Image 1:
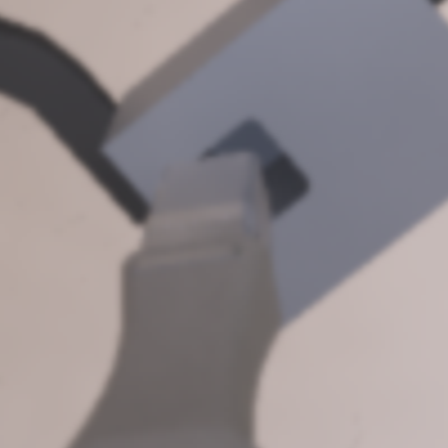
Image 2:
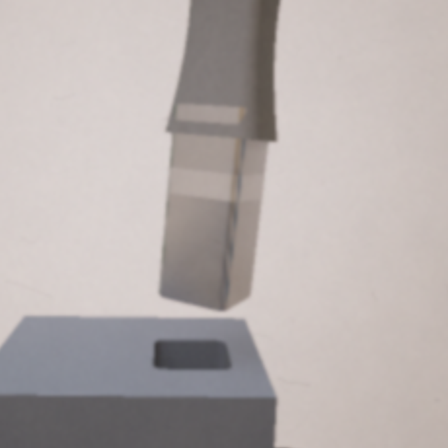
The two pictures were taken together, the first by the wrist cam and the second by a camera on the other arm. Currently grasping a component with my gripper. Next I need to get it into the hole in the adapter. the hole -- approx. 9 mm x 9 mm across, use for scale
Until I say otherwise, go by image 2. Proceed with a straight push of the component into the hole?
No. Tilt the component's back end 4° to the left, pivoting on its tip. Turn it 29° anticlockwise, as seen from its back end. Move the component 1.4 mm to the left and 1.9 mm away from the viewer. Then push it straight in.
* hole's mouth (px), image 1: (246,181)
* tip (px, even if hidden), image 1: (218,201)
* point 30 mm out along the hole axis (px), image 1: (244,318)
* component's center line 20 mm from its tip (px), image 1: (198,311)
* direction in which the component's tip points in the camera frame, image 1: [0.07, -0.23, 0.97]
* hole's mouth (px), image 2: (191,353)
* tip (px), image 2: (205,296)
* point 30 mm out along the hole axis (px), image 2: (197,94)
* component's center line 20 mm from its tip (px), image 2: (223,117)
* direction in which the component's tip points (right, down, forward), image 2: [-0.09, 0.98, 0.16]
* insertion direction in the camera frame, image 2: [-0.02, 0.98, 0.18]
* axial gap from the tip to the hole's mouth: 7.7 mm
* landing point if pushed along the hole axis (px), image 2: (203,360)
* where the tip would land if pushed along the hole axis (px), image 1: (221,174)
